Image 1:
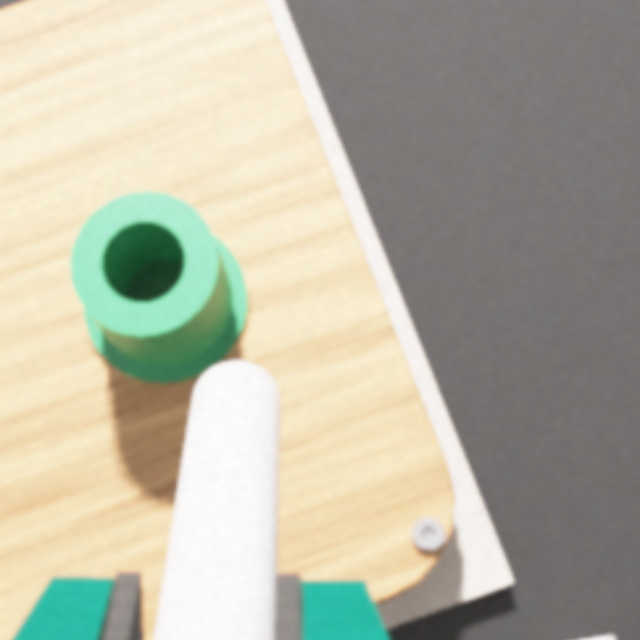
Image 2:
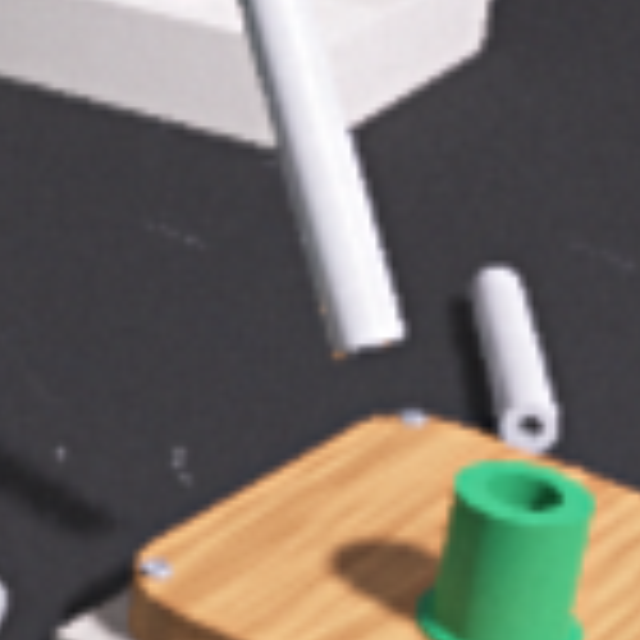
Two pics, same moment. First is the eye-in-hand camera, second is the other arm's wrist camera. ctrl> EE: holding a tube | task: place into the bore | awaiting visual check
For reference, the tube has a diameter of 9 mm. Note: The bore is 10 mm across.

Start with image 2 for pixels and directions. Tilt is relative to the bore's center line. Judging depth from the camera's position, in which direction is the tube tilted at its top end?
Away from the camera's position

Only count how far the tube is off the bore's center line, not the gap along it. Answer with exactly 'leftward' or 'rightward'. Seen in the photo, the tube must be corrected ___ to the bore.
rightward

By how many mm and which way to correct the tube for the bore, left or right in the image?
22.2 mm right

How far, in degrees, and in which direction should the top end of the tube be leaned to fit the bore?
25.2° to the right

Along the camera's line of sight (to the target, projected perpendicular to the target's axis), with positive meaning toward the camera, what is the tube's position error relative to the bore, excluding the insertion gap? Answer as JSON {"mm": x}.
{"mm": -4.6}

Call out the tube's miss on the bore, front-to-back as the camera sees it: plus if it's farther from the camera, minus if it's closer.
+4.6 mm
